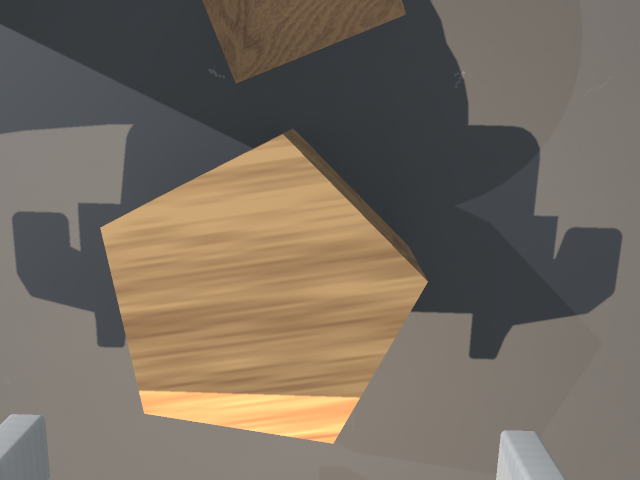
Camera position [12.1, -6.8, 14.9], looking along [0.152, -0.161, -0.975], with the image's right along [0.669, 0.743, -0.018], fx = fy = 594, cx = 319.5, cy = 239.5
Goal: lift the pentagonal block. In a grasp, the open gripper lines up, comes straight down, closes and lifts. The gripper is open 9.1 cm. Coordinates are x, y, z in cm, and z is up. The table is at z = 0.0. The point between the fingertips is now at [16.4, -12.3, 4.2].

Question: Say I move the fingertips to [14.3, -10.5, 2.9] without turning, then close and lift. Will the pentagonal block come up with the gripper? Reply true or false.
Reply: true

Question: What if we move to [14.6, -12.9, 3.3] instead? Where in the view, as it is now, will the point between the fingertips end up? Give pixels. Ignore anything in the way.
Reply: [196, 393]
